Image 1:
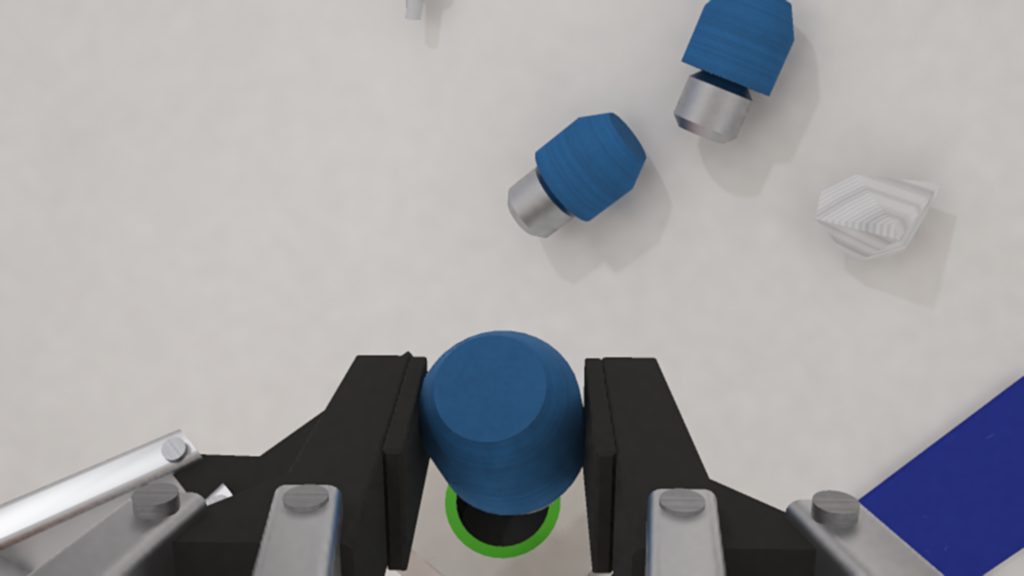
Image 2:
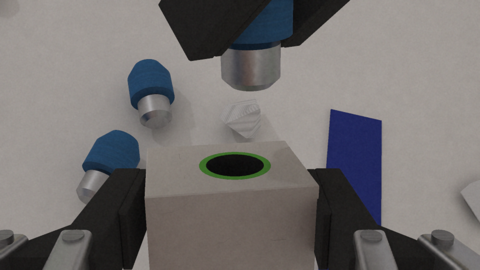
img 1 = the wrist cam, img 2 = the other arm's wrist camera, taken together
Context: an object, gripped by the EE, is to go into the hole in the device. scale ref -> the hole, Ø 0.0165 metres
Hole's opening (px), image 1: (502, 500)
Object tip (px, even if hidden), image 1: (523, 467)
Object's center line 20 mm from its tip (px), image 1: (505, 425)
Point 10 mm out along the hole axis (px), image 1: (500, 481)
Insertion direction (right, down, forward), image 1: [0.04, 0.49, 0.87]
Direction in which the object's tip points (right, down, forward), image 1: [0.13, 0.45, 0.89]
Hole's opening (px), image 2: (234, 164)
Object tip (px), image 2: (251, 84)
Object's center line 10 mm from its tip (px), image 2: (250, 48)
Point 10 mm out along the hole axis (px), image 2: (234, 131)
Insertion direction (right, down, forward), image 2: [0.00, 0.95, 0.32]
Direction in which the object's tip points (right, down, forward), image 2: [0.03, 0.91, 0.42]
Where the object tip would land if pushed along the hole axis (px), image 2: (250, 162)
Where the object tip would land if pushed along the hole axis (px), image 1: (526, 511)

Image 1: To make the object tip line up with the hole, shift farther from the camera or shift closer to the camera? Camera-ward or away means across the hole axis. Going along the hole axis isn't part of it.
Farther

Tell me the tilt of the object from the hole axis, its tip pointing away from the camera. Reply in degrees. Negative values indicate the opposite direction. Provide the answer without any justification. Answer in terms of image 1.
2

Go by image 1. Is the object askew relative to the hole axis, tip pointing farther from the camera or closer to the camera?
Farther

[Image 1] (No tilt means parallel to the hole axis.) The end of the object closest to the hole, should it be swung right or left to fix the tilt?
It should be swung left.

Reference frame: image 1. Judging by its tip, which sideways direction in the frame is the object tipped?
Right

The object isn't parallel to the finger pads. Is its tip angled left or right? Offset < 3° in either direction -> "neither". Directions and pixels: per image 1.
Right

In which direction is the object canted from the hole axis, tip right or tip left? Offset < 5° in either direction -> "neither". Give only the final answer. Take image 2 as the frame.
neither
